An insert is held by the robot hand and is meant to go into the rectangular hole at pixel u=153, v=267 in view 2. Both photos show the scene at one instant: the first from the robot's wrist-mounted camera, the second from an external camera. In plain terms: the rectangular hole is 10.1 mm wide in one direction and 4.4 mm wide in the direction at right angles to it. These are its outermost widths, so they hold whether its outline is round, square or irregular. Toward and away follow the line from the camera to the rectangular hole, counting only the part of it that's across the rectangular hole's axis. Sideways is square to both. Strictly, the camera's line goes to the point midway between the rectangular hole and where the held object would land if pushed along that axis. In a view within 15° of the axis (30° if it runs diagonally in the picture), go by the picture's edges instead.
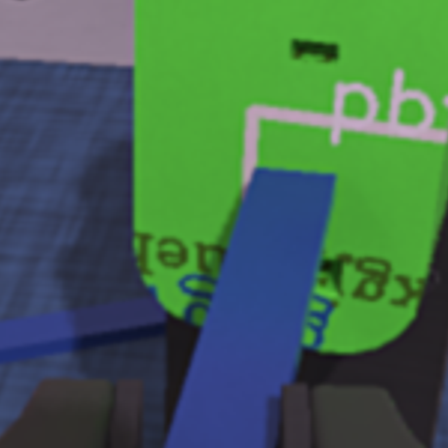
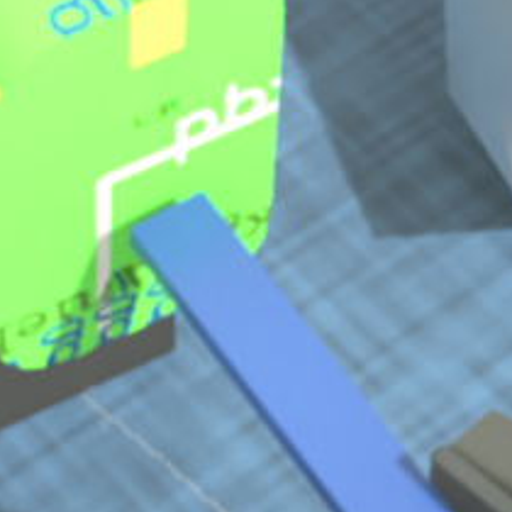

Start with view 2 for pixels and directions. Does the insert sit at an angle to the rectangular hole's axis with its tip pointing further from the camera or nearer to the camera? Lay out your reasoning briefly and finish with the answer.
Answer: If it were straight, the insert would be seen about 59° from end-on
It's seen about 66° from end-on
Its tail end leans 66 - 59 = 7° further from the camera, so its tip points nearer to the camera
Answer: nearer
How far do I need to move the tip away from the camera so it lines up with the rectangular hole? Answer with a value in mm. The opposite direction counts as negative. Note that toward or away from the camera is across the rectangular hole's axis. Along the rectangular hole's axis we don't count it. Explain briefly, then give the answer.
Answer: View 2: tip at (165, 217), rectangular hole at (153, 267)
View 1: tip at (294, 182), rectangular hole at (295, 271)
Let g be the gap along the axis, d the offset away from view 2's camera, and s the offset to the right in view 2
s ≈ 4.0 mm
In view 2 it looks -3.5 mm out along the axis: 0.87 g + 0.5 d = -3.5
In view 1 it looks -3.8 mm across the axis (right is positive): 0.59 d + 0.81 s = -3.8
Solving: g = 2.8 mm, d = -11.9 mm
Answer: 11.9
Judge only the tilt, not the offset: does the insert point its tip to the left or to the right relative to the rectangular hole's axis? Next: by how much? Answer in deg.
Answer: left, 2 degrees
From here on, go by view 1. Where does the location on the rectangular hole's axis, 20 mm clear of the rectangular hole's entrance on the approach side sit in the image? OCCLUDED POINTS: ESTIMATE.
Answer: (253, 369)
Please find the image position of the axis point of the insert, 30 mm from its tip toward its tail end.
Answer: (245, 364)
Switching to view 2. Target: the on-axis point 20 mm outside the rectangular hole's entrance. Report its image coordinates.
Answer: (250, 406)
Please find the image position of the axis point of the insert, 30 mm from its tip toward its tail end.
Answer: (336, 440)
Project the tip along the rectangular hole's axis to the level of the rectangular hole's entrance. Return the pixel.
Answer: (151, 197)
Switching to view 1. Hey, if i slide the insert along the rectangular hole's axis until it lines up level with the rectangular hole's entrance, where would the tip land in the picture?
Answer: (300, 170)
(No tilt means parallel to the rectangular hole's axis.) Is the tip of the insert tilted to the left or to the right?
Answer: The tip is tilted to the left.
